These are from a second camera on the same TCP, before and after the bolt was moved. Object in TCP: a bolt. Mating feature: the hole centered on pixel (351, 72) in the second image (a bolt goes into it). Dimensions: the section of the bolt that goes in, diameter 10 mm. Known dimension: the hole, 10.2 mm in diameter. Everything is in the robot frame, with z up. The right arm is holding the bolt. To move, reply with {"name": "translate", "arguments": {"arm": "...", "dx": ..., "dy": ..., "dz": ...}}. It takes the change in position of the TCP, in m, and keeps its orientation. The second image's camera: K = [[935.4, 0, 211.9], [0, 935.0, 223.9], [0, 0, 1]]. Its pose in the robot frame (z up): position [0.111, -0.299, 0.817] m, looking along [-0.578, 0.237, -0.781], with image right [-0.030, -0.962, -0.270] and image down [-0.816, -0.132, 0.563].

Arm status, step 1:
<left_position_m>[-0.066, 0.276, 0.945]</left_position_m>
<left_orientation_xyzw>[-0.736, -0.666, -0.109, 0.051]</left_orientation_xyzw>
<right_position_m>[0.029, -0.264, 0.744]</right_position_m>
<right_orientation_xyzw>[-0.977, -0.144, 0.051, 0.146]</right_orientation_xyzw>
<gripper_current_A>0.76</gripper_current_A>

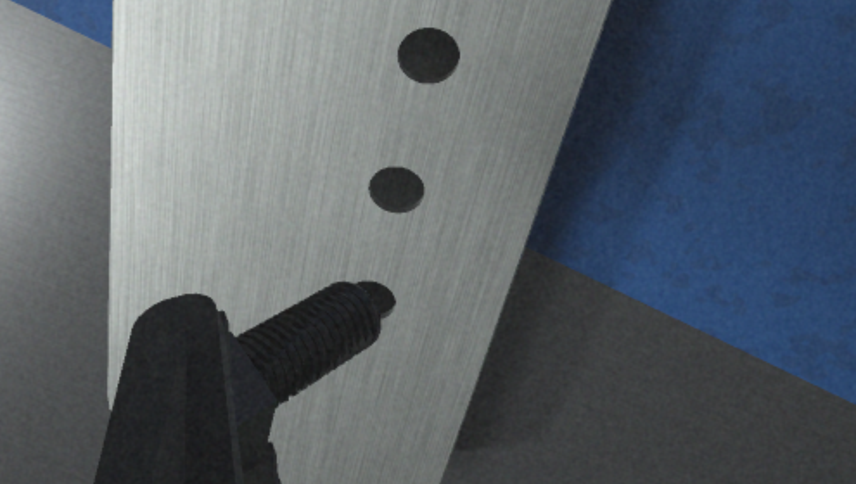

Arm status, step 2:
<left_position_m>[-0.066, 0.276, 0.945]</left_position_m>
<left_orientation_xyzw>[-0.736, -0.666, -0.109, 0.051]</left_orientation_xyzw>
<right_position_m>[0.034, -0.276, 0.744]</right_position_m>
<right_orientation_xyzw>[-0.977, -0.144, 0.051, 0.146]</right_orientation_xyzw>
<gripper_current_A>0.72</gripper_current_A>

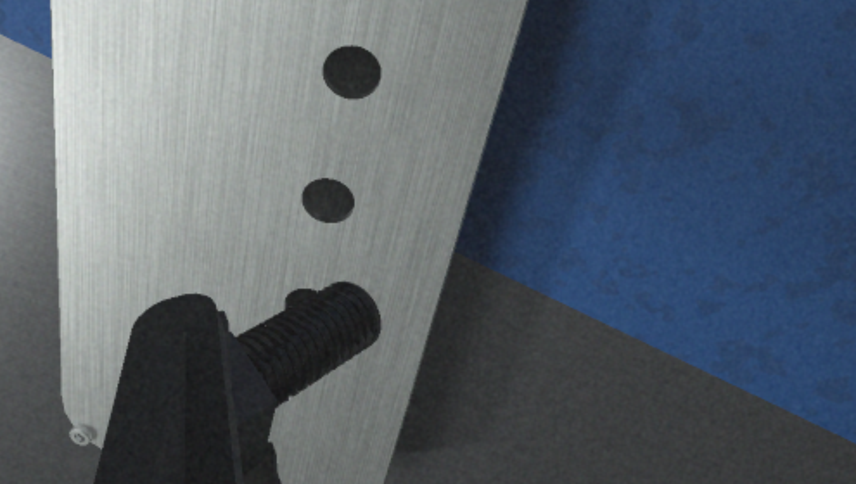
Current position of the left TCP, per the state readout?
[-0.066, 0.276, 0.945]
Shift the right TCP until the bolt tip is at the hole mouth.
{"name": "translate", "arguments": {"arm": "right", "dx": 0.010, "dy": 0.009, "dz": -0.051}}
